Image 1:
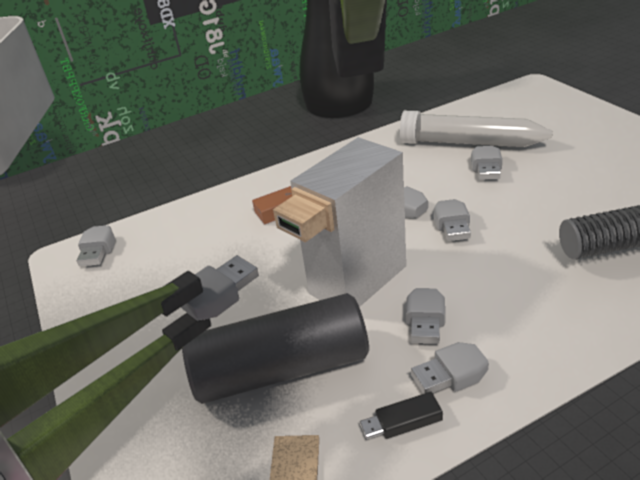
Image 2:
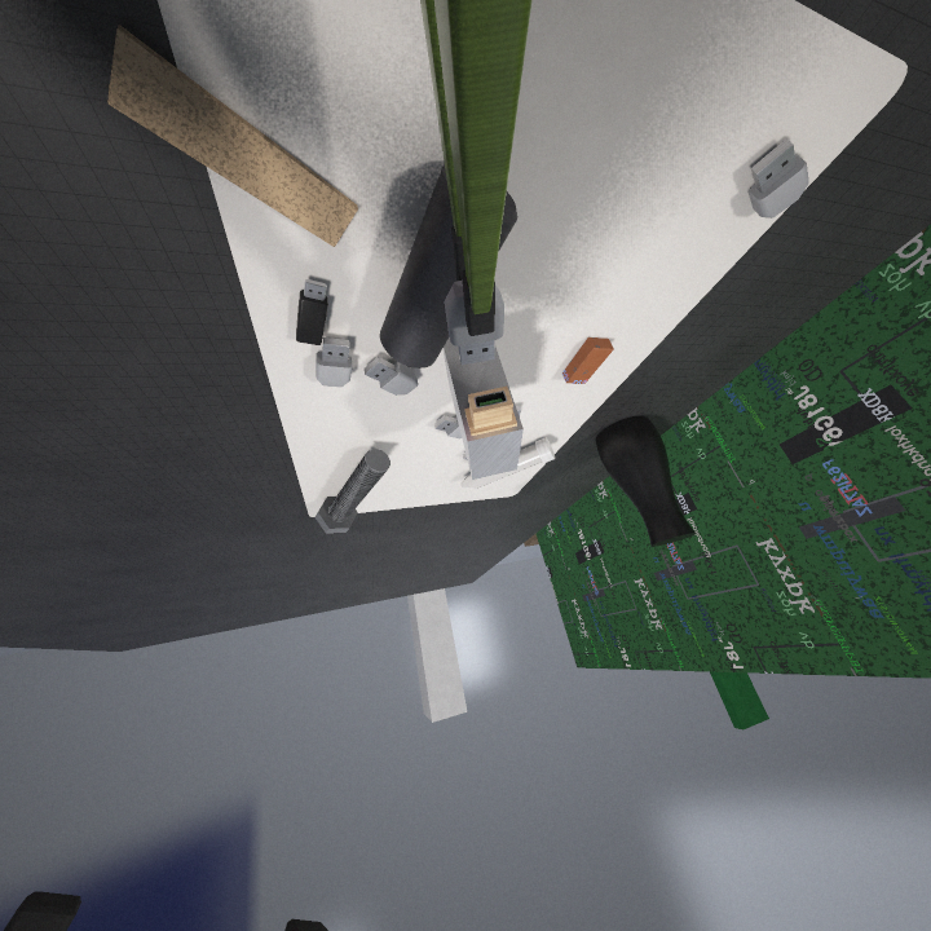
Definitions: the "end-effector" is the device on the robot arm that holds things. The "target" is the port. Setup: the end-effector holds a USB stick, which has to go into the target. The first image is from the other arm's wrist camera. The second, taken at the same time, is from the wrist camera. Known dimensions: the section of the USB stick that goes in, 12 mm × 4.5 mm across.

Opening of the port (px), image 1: (289, 225)
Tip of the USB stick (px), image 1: (248, 265)
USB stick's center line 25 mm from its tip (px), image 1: (196, 301)
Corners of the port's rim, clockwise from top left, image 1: (277, 215), (298, 226), (300, 235), (279, 225)
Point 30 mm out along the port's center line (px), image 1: (233, 264)
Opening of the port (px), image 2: (490, 399)
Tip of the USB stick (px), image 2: (477, 357)
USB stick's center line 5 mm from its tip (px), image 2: (476, 347)
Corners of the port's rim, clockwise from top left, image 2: (474, 397), (503, 391), (506, 400), (477, 407)
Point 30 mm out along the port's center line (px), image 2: (490, 348)
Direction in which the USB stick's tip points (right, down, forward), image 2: [0.07, 0.42, 0.91]
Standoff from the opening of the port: 26.7 mm
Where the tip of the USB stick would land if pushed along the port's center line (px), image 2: (479, 401)
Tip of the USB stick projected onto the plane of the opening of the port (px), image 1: (297, 230)
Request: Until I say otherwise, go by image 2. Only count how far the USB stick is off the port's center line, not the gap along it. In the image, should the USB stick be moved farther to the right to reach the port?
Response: Yes
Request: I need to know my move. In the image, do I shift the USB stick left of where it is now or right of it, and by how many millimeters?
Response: Right of it, 4.7 mm
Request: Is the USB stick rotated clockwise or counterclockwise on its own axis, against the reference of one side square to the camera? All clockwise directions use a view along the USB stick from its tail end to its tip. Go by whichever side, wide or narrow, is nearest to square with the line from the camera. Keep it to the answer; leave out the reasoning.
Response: Counterclockwise
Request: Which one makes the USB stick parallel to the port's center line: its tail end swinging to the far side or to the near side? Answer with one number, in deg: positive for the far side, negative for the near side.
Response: 0
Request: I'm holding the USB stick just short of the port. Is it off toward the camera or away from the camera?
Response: It's off toward the camera.
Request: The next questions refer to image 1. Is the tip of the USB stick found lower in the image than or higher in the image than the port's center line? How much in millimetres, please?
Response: Lower, 3.3 mm
